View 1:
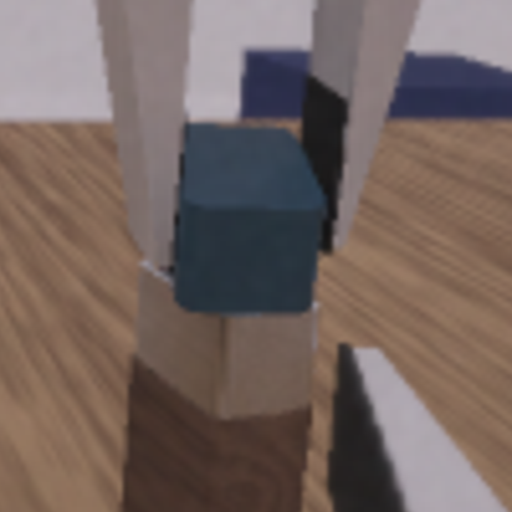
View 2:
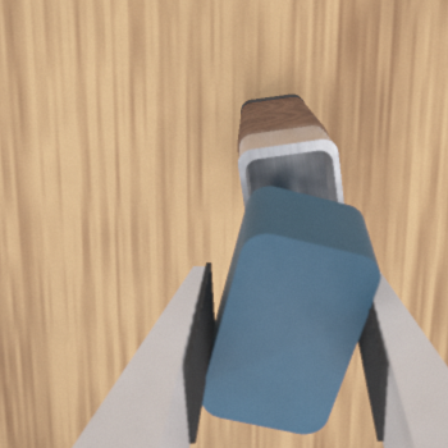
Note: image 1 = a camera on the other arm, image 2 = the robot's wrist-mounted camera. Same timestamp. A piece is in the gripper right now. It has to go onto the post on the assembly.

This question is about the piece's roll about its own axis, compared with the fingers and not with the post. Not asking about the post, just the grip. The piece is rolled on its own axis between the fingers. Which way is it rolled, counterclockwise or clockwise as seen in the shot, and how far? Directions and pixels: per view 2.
Clockwise, 16°
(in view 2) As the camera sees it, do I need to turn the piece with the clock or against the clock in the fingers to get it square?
against
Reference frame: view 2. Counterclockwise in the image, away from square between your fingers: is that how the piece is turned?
No
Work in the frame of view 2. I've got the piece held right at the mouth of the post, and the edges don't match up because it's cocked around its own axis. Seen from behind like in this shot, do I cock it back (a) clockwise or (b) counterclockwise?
b
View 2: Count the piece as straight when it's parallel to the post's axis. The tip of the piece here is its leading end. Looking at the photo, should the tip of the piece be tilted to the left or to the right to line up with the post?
To the left.
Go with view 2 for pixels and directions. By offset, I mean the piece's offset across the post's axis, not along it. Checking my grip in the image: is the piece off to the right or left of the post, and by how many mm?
Left, 4.5 mm
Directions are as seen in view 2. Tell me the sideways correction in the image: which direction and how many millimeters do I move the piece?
Right, 4.5 mm
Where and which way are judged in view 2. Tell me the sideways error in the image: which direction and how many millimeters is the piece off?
Left, 4.5 mm
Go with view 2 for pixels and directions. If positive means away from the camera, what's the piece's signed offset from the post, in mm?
+8.3 mm
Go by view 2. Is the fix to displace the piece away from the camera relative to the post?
No
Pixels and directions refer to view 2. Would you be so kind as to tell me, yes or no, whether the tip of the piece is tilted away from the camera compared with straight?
No
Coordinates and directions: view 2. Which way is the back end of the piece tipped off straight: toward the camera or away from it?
The back end is tipped away from the camera.
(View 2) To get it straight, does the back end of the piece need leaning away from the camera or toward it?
Toward the camera
